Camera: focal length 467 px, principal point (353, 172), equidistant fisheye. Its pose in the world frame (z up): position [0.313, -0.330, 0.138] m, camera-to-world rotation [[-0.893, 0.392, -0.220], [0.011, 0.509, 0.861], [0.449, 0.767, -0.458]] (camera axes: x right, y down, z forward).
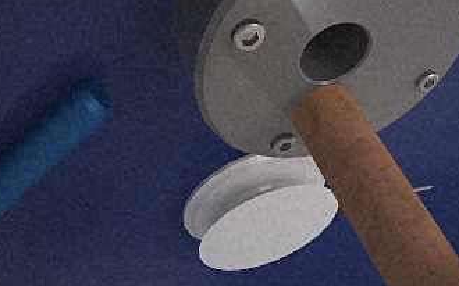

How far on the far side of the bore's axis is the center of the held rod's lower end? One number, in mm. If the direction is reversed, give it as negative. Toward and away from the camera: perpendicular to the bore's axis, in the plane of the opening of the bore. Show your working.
Leading end at (320, 107), bore at (336, 54)
Gap along the axis ≈ 1.4 mm
Pushed straight in, it lands at (317, 103)
Its miss has a component of 31.6 px further from the camera
Scale that way ≈ 2.65 px/mm
Offset = 31.6 / 2.65 = 11.9 mm
Answer: 11.9
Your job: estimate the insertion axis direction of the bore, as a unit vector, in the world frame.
[0.00, 0.00, -1.00]
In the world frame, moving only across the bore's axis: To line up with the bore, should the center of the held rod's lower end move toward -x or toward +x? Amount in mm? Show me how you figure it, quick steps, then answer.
Move to the right ≈ 9.8 mm, along [-0.95, -0.31, 0.00]
Move further from the camera ≈ -11.9 mm, along [-0.31, 0.95, 0.00]
x: 9.8 × -0.95 + -11.9 × -0.31 = -5.6 mm
Answer: 5.6 mm -x
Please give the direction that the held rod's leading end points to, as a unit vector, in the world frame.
[0.03, -0.03, -1.00]
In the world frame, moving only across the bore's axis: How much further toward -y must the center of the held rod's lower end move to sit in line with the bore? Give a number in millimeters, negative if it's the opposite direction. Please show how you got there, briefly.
Move to the right ≈ 9.8 mm, along [-0.95, -0.31, 0.00]
Move further from the camera ≈ -11.9 mm, along [-0.31, 0.95, 0.00]
y: 9.8 × -0.31 + -11.9 × 0.95 = -14.3 mm
Answer: 14.3
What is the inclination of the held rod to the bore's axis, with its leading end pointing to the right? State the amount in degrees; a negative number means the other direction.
-1
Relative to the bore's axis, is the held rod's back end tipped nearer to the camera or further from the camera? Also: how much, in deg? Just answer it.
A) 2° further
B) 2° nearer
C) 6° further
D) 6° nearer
A
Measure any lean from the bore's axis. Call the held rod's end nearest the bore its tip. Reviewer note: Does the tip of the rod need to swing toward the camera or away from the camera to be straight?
The tip needs to swing 2° away from the camera.
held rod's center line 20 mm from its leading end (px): (359, 170)
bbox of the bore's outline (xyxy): [301, 24, 369, 82]
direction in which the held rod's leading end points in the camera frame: [-0.48, -0.77, 0.42]
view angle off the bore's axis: 49°
